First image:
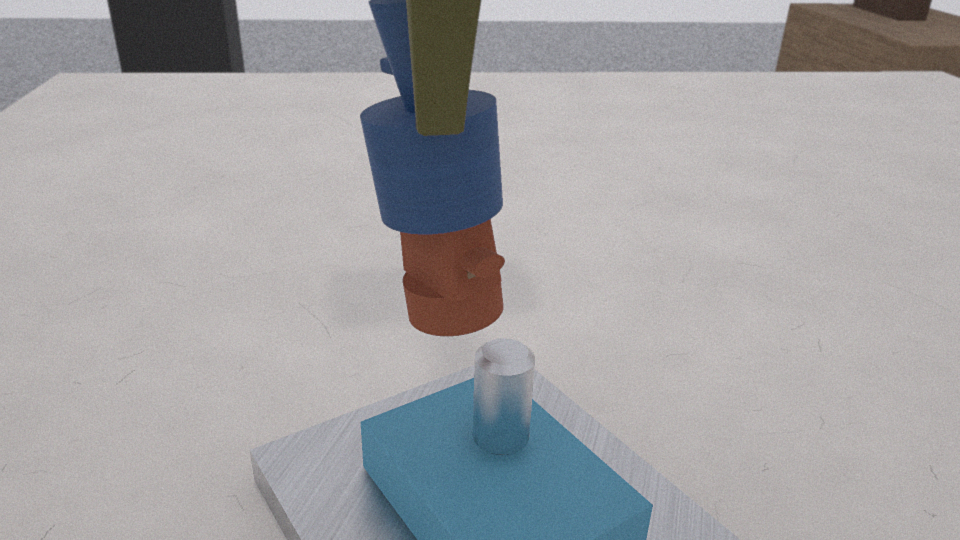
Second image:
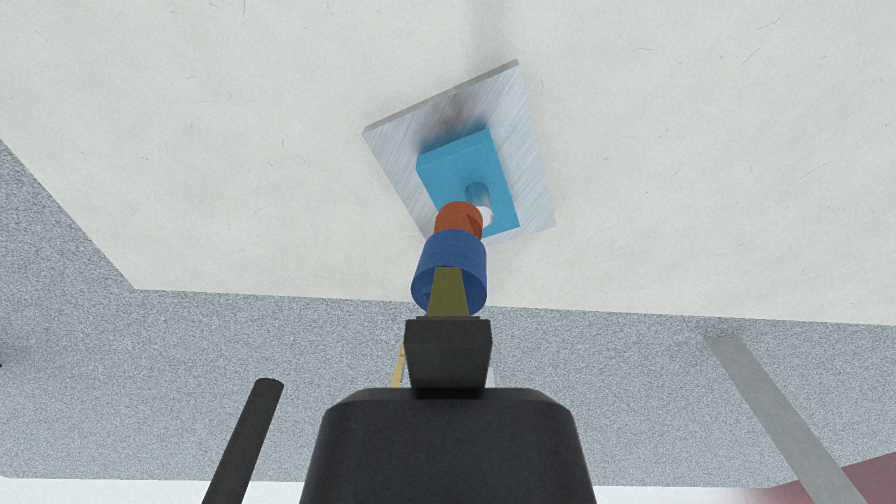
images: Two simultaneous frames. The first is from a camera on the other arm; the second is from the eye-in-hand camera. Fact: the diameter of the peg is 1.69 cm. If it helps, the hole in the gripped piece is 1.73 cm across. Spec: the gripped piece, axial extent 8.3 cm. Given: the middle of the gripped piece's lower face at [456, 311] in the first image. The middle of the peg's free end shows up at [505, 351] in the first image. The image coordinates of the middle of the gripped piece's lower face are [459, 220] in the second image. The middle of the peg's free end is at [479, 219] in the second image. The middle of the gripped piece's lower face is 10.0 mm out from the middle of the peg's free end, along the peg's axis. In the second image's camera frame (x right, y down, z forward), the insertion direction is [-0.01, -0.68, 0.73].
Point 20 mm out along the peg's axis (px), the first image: [508, 289]
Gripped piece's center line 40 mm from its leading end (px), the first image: [437, 174]
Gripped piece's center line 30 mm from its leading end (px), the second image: [454, 254]
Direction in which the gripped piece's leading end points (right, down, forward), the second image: [0.11, -0.63, 0.77]
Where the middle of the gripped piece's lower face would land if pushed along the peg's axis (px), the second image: [459, 210]
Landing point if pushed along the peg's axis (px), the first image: [455, 341]
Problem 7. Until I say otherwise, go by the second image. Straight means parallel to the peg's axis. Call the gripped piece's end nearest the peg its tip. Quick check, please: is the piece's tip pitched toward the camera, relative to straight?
No
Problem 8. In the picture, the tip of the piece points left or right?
right
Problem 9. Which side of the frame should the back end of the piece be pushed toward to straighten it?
Right
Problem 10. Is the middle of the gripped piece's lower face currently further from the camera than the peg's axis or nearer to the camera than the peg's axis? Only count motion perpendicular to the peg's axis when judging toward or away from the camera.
Nearer
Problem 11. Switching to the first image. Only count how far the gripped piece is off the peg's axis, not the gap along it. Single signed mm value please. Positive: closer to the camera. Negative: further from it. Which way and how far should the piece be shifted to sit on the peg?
4
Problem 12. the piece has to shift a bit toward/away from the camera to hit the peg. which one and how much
toward, 4 mm
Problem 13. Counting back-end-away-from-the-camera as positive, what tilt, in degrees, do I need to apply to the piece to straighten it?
-2 degrees
